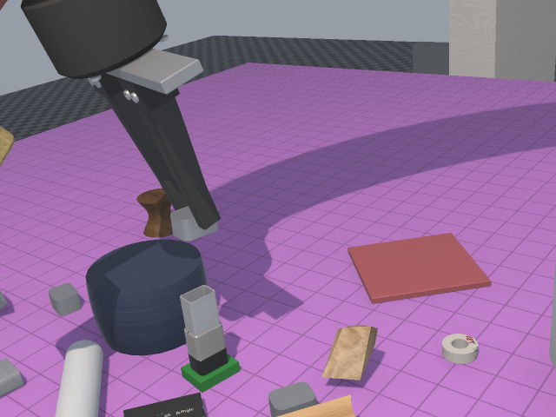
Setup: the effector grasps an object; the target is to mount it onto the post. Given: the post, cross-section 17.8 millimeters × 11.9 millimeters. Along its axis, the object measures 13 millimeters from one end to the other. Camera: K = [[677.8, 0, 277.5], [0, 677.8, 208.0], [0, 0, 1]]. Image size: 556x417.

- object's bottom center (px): (195, 231)
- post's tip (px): (197, 293)
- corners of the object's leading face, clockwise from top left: (170, 234), (203, 221), (221, 229), (187, 242)
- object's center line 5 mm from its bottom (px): (194, 223)
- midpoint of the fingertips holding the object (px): (197, 215)
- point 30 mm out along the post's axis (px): (189, 246)
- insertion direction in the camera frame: [0.10, 0.91, 0.40]
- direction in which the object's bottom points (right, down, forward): [0.08, 0.93, 0.37]
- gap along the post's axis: 32.7 mm
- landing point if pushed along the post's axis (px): (204, 282)
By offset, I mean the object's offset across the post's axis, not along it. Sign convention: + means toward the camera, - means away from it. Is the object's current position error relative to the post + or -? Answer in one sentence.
The error is -.
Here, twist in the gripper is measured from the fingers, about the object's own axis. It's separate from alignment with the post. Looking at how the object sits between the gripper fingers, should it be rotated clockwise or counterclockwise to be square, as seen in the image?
Clockwise
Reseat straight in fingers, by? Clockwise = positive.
+6°
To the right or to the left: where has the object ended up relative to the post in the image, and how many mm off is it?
To the right, 5.0 mm
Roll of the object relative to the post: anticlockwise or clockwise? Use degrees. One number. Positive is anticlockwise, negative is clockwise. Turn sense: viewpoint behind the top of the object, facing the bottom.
3
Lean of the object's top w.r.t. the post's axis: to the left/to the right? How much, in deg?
right, 2°
